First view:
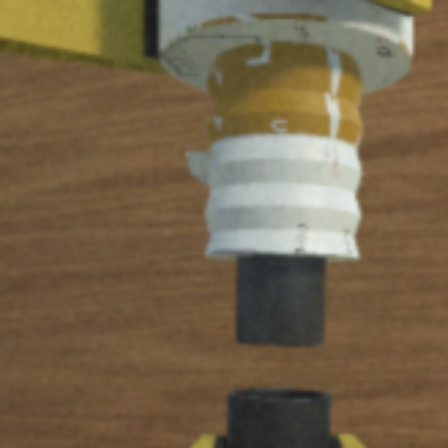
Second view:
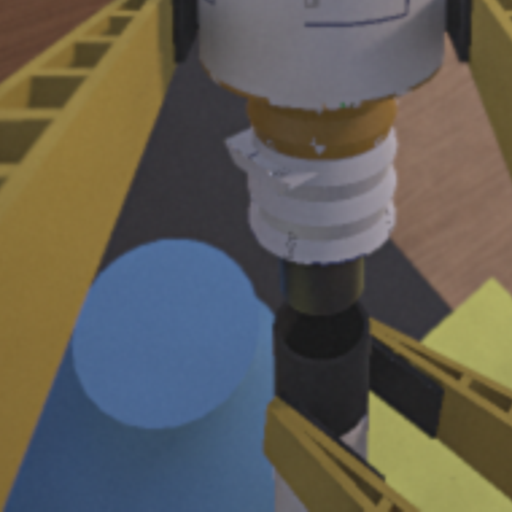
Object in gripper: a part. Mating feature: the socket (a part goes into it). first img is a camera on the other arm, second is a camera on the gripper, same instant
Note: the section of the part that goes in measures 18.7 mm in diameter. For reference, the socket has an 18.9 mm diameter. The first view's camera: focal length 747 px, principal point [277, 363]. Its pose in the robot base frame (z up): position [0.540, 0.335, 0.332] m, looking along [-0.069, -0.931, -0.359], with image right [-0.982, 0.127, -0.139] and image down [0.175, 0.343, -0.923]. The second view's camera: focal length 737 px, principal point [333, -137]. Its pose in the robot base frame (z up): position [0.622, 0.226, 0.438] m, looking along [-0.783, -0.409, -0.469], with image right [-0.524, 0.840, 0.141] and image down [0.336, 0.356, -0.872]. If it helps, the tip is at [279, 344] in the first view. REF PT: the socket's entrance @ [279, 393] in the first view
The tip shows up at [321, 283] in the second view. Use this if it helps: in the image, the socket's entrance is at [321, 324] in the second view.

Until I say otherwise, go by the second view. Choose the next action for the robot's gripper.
It's lined up and straight, so push it straight in.
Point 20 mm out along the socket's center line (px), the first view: [281, 296]
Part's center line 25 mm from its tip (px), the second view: [321, 181]
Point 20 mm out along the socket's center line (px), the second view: [321, 244]
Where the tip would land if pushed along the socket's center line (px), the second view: [321, 324]
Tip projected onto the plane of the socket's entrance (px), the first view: [278, 393]

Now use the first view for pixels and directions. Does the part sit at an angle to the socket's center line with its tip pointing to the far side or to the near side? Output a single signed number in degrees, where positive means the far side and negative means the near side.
0
